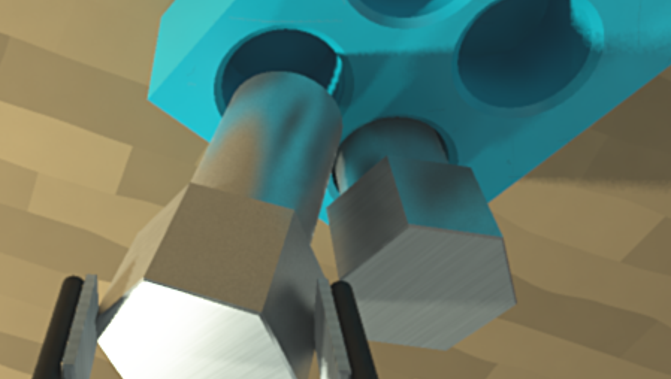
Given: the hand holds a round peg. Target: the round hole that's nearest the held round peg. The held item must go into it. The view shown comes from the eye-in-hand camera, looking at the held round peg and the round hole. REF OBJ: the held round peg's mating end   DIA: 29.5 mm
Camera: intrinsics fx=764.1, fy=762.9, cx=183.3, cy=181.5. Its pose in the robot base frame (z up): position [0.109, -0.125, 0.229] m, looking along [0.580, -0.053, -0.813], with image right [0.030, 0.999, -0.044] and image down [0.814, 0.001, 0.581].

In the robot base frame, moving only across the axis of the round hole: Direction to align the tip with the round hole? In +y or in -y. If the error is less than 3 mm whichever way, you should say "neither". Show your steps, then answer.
Move right ≈ 0.2 mm, along [-0.16, 0.99, 0.00]
Move away from the camera ≈ -5.6 mm, along [0.99, 0.16, 0.00]
y: 0.2 × 0.99 + -5.6 × 0.16 = -0.7 mm
So: neither
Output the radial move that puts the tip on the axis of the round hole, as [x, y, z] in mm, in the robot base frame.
[-5.5, -0.7, 0.0]
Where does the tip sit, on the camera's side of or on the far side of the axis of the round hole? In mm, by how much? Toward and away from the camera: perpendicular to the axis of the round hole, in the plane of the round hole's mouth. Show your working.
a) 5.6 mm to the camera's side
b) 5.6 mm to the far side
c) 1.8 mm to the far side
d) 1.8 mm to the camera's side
Tip at [286, 117], round hole at [283, 89]
Gap along the axis ≈ 4.8 mm
Pushed straight in, it lands at [285, 108]
Its miss has a component of 18.6 px away from the camera
Scale that way ≈ 3.34 px/mm
Offset = 18.6 / 3.34 = 5.6 mm
So: b
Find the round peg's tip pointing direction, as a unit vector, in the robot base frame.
[-0.07, 0.27, -0.96]
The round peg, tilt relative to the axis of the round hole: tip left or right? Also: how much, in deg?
Right, 16°
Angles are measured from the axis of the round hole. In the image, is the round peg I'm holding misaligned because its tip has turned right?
Yes
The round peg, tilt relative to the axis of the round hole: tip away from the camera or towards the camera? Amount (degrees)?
Towards, 1°
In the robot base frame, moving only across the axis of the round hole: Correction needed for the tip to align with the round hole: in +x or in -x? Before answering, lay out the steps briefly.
Move right ≈ 0.2 mm, along [-0.16, 0.99, 0.00]
Move away from the camera ≈ -5.6 mm, along [0.99, 0.16, 0.00]
x: 0.2 × -0.16 + -5.6 × 0.99 = -5.6 mm
So: -x
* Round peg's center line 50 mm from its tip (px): [236, 247]
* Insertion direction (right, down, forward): [0.04, -0.58, 0.81]
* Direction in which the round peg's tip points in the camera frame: [0.31, -0.61, 0.73]
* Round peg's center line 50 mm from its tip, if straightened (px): [302, 242]
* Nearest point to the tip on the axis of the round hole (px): [284, 98]
